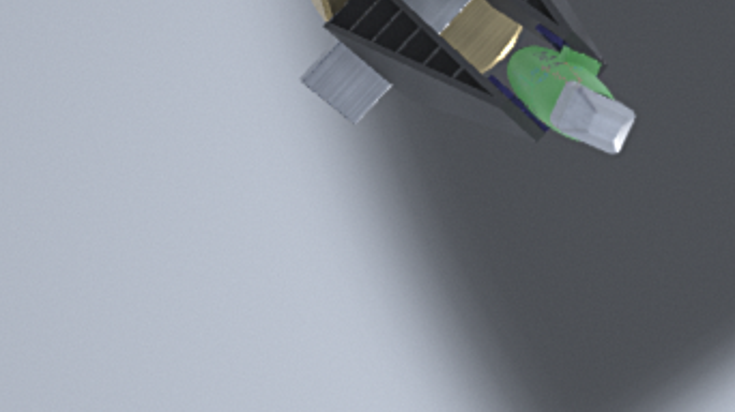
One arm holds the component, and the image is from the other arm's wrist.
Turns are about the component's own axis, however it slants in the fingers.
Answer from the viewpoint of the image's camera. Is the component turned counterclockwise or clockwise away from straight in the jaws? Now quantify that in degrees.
counterclockwise, 18 deg
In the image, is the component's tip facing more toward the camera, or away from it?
toward
